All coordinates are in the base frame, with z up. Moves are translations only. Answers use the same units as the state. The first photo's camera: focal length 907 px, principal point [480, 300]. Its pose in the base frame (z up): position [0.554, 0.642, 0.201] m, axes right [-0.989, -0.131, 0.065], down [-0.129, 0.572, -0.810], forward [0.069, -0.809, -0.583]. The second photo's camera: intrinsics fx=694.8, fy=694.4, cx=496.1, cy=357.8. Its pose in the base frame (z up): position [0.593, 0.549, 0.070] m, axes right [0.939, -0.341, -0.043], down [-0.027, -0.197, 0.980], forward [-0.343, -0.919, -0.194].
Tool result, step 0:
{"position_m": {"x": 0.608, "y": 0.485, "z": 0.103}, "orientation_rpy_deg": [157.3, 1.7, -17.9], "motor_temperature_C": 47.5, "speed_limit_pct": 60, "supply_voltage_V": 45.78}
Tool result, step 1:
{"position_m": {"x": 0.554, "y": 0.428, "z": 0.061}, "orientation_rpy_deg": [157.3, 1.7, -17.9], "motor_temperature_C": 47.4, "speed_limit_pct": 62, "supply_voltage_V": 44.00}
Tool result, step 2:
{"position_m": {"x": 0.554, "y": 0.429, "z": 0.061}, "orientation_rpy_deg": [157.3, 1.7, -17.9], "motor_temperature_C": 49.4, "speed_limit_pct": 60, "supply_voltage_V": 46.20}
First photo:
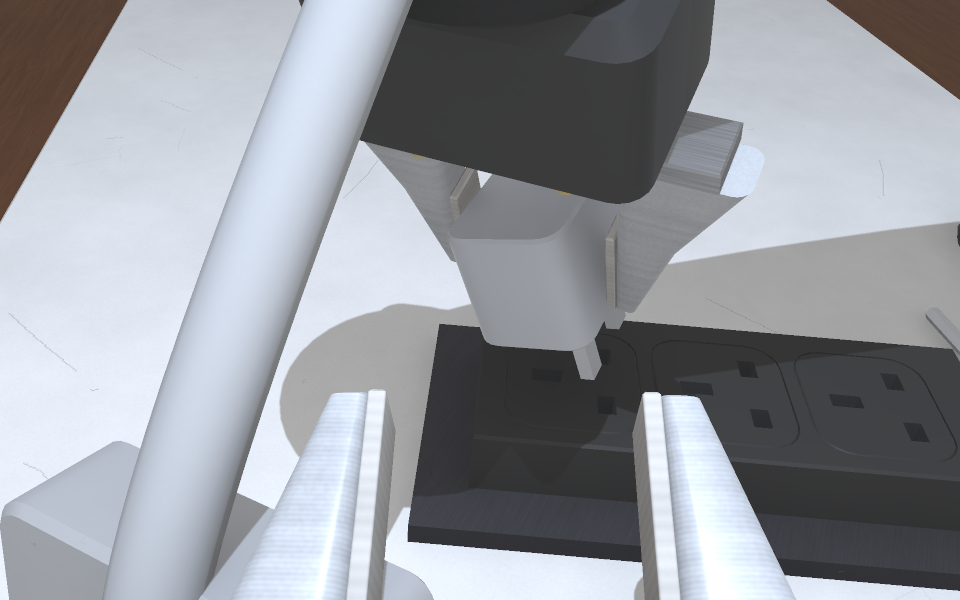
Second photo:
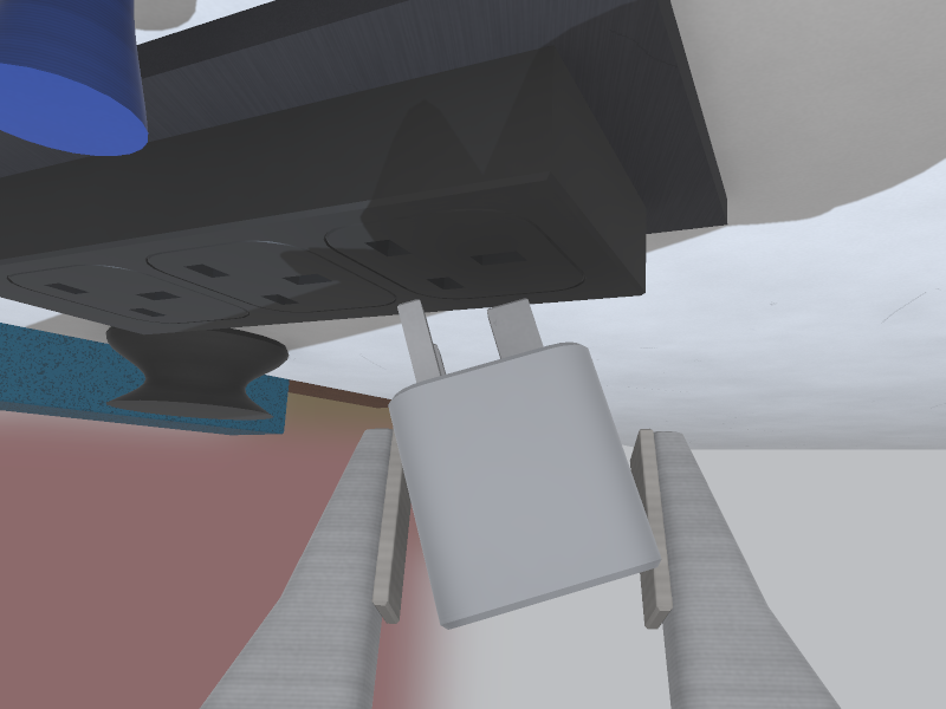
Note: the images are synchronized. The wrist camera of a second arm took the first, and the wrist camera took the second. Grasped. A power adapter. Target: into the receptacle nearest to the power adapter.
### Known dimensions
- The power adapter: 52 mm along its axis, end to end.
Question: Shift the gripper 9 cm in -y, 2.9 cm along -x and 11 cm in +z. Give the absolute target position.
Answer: {"x": 0.525, "y": 0.339, "z": 0.171}
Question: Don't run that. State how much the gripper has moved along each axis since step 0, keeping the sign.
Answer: {"x": -0.054, "y": -0.056, "z": -0.042}
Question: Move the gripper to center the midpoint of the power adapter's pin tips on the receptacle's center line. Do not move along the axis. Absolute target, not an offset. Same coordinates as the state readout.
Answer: {"x": 0.553, "y": 0.431, "z": 0.061}
